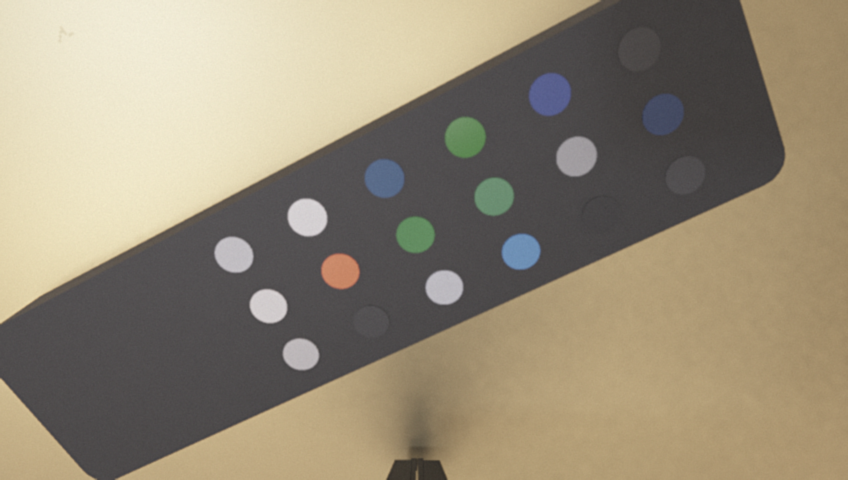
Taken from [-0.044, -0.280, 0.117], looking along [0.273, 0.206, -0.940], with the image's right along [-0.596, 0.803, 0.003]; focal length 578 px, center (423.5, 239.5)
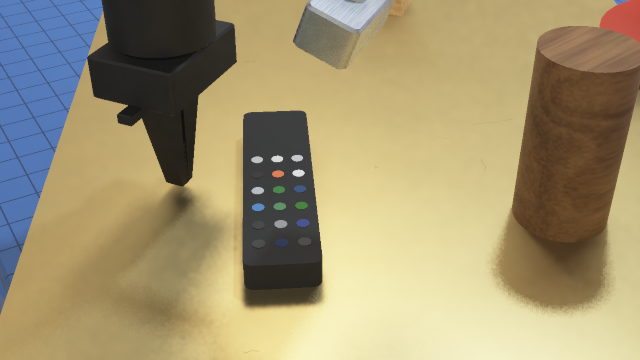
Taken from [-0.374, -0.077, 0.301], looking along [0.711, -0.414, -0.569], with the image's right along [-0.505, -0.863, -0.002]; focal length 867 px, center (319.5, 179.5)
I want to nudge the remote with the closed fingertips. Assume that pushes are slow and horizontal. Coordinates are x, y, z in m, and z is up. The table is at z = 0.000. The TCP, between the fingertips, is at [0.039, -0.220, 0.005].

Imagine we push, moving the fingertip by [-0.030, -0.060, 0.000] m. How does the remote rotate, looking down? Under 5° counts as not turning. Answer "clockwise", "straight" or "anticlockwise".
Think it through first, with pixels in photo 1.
The push goes from [417, 476] to [271, 248].
In photo 1, it goes mostly up.
The center of mass is at [363, 246]. Projected to the push's height, it's at [364, 240].
The push's line passes left of the center of mass.
Pushing up, left of the center of mass, turns it clockwise.
Answer: clockwise
